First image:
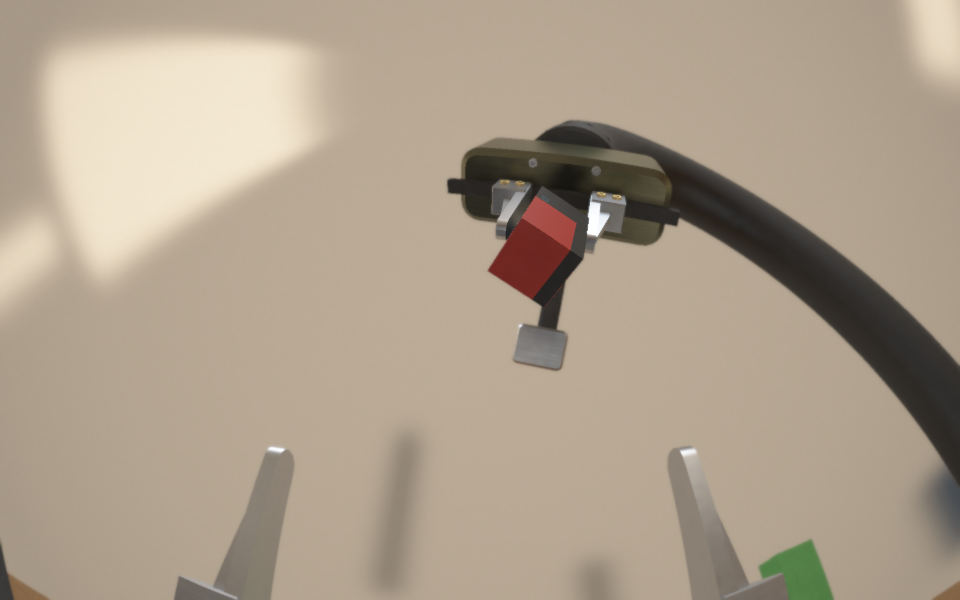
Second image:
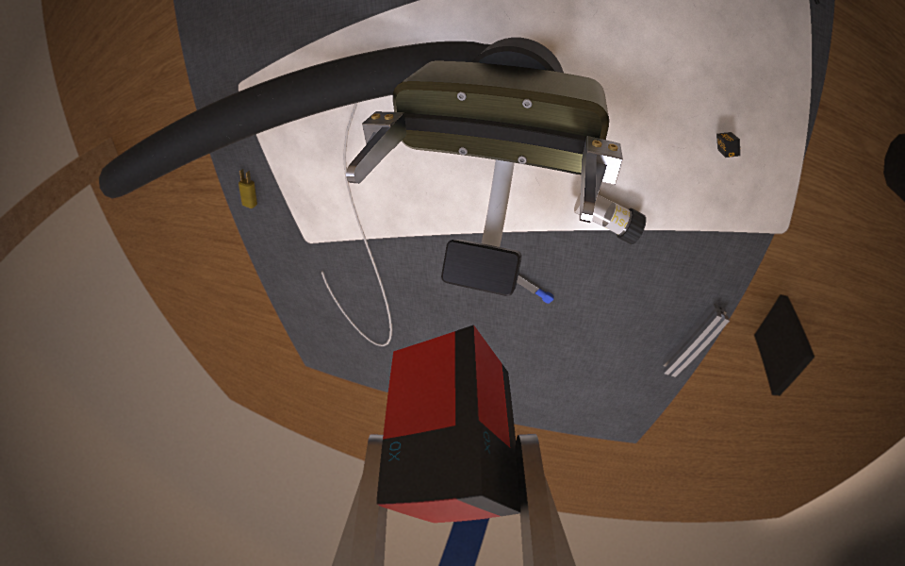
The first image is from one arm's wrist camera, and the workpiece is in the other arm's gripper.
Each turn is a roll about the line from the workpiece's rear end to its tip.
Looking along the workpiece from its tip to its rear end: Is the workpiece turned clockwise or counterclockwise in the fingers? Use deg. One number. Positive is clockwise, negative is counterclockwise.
27
